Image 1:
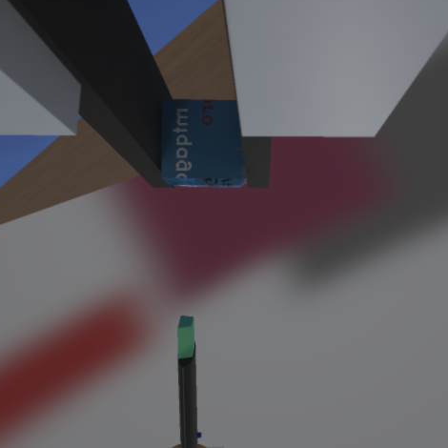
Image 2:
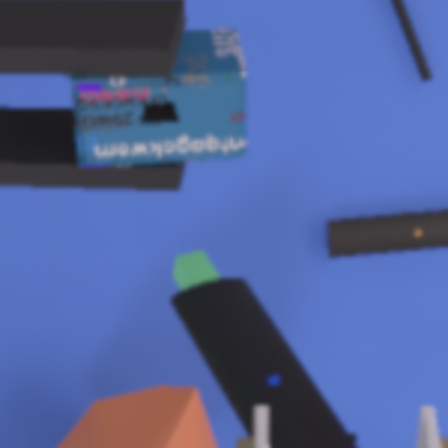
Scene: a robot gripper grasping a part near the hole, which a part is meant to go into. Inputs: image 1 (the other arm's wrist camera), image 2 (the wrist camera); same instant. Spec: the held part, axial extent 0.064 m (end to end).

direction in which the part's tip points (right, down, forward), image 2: [-0.38, -0.61, 0.70]
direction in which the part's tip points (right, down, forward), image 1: [0.02, -0.96, -0.27]
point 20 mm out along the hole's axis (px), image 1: (218, 279)
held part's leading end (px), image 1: (185, 321)
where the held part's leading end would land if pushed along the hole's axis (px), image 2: (175, 150)
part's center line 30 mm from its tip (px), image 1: (189, 434)
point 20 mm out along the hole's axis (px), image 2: (168, 183)
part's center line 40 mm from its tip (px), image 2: (305, 446)

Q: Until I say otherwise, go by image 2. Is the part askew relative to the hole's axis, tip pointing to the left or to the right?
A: left

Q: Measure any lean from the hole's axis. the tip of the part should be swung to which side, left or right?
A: right
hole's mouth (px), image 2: (159, 112)
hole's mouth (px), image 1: (219, 186)

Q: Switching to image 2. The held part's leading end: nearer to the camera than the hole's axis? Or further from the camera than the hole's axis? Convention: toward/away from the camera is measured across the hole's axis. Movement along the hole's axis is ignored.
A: further

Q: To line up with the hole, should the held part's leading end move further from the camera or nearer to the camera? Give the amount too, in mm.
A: nearer, 7.2 mm
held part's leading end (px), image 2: (189, 261)
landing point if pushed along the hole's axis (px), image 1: (187, 186)

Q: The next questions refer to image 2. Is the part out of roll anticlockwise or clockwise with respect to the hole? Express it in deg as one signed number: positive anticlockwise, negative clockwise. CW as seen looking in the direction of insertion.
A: 0
